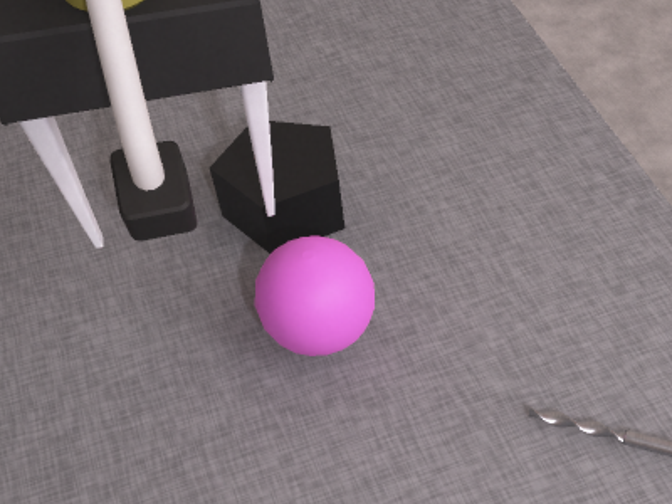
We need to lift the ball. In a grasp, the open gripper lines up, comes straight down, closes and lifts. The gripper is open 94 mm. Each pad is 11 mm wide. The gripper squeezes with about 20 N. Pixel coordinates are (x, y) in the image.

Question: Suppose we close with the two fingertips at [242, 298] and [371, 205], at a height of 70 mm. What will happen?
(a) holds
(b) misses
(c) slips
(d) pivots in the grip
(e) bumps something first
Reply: b
